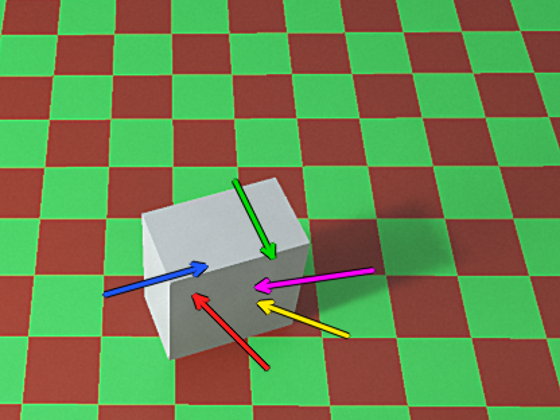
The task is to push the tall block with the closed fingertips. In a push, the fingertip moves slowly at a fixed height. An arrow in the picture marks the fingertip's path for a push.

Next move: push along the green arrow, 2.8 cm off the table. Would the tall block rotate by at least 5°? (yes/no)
yes
